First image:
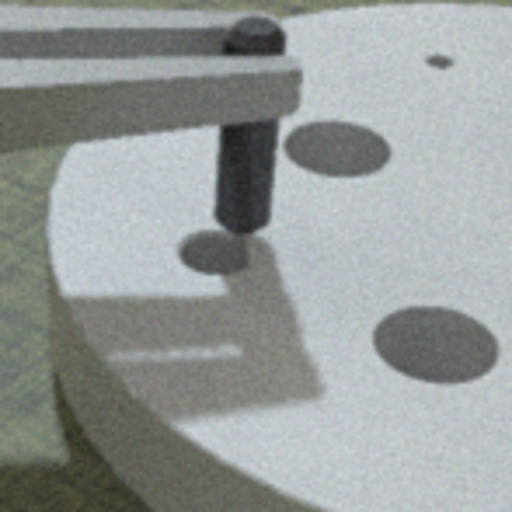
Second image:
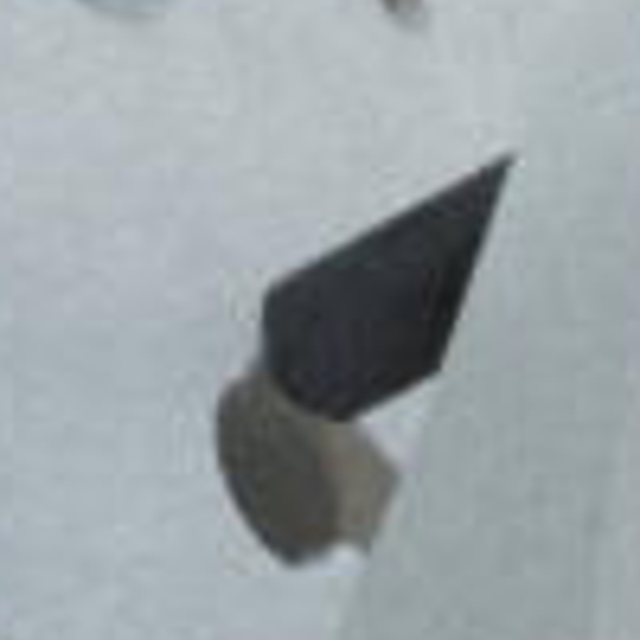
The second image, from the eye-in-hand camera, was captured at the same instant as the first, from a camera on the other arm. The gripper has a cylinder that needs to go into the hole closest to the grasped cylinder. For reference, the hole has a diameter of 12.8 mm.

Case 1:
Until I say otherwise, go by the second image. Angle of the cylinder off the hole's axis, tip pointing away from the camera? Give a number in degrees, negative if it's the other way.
0
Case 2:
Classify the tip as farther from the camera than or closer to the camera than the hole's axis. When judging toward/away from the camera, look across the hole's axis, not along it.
Farther
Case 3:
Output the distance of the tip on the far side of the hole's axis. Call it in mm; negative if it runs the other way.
3
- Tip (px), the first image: (241, 225)
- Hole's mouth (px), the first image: (214, 252)
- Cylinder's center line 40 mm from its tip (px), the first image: (256, 26)
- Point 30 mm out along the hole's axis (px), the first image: (224, 106)
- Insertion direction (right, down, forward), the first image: [-0.04, 0.77, 0.64]
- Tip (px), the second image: (291, 362)
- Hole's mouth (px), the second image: (288, 475)
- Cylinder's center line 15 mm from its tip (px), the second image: (475, 264)
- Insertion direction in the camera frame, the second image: [-0.86, 0.44, 0.26]
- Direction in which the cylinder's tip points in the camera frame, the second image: [-0.86, 0.44, 0.26]
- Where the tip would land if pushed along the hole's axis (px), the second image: (262, 378)
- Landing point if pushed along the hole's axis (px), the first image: (240, 236)
